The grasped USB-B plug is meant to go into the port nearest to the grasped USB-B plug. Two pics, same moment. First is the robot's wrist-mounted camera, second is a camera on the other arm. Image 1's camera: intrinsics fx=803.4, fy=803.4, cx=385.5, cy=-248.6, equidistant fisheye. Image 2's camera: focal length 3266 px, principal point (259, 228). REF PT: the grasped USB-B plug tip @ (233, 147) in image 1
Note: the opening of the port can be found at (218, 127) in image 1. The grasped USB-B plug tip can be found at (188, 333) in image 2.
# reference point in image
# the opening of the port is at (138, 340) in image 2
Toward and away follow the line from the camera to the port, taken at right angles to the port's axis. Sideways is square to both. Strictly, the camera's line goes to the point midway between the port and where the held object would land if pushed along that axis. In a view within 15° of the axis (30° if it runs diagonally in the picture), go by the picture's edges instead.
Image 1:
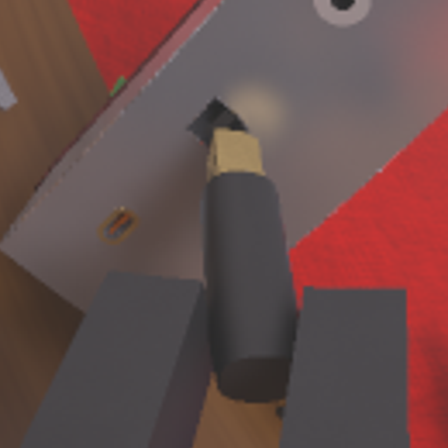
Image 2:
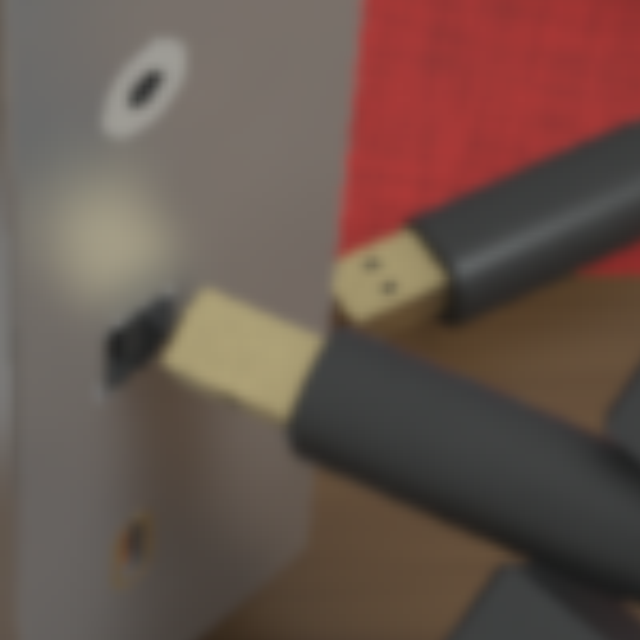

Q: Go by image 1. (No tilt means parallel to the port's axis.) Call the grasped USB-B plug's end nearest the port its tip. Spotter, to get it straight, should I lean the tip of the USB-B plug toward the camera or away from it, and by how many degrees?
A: Away from the camera, 6°
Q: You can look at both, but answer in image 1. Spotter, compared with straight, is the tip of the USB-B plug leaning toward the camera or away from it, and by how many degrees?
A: Toward the camera, 6°
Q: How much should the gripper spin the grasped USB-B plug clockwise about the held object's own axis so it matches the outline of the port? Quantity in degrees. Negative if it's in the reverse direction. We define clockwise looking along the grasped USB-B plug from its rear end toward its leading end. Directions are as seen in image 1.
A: +26
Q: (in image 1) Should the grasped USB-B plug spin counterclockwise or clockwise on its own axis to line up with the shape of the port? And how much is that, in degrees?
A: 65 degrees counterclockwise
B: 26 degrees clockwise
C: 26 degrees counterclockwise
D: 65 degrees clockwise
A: B
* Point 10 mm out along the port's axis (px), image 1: (206, 158)
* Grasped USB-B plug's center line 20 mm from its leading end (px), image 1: (242, 235)
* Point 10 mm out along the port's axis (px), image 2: (223, 412)
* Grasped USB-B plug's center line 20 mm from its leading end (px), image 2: (404, 428)
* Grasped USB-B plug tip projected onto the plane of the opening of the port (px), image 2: (169, 317)
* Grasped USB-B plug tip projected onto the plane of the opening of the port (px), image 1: (235, 140)
